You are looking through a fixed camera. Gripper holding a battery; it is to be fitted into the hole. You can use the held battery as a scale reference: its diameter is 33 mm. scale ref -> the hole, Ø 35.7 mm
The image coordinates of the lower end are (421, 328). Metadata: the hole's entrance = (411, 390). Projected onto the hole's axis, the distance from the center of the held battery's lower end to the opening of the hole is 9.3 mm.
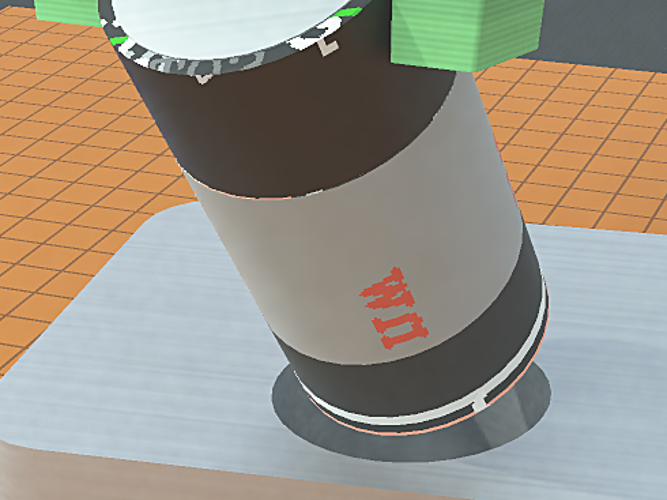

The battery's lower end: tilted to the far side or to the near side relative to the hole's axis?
far side

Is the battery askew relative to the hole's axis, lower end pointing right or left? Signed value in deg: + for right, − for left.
+16

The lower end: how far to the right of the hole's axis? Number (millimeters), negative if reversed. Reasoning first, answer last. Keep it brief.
Lower end at (421, 328), hole at (411, 390)
Gap along the axis ≈ 9.3 mm
Pushed straight in, it lands at (421, 393)
Its miss has a component of 10.6 px right
Scale that way ≈ 7.83 px/mm
Offset = 10.6 / 7.83 = 1.4 mm
=> +1.4
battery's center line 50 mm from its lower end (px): (288, 33)
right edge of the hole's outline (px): (550, 388)
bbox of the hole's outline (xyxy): [272, 327, 550, 462]
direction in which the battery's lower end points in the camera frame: [0.28, 0.57, 0.77]
